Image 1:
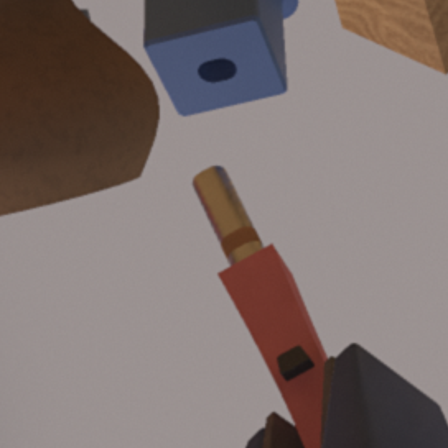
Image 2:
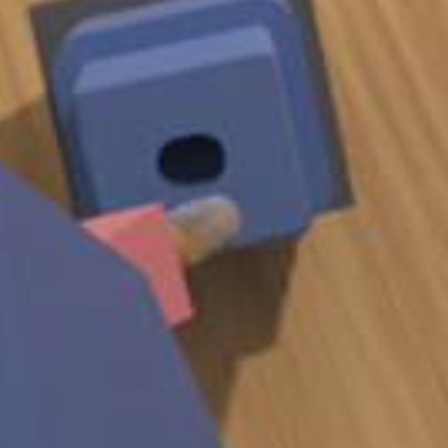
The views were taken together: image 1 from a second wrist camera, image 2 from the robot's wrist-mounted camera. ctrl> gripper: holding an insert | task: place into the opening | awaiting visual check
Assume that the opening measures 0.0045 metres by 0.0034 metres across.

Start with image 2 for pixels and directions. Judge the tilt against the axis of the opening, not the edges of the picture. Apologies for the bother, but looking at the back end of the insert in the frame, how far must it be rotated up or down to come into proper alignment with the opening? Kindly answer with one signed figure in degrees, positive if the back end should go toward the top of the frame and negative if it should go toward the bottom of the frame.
+2°
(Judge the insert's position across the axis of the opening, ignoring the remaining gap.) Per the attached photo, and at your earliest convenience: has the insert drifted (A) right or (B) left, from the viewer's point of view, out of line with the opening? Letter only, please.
A
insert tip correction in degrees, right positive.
-19
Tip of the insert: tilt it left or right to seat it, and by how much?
Left by 19°
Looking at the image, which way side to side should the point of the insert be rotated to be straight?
Left
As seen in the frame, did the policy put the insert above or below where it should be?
Below
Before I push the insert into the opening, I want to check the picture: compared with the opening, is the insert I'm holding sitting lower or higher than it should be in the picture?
lower
